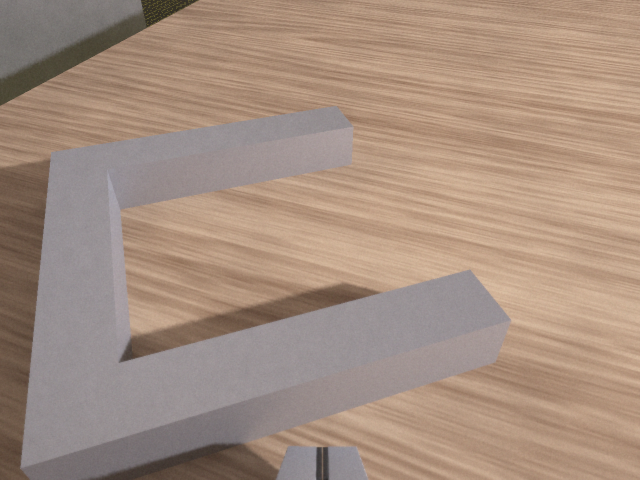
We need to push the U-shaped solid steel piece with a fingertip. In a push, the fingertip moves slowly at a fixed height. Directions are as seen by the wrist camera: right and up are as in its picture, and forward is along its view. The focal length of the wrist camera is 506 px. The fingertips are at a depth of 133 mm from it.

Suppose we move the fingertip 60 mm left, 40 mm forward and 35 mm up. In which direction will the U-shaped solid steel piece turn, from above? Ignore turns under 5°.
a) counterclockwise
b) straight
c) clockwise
c

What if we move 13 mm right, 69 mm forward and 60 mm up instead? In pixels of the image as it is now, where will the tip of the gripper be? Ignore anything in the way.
(353, 246)

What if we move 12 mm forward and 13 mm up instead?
(322, 413)
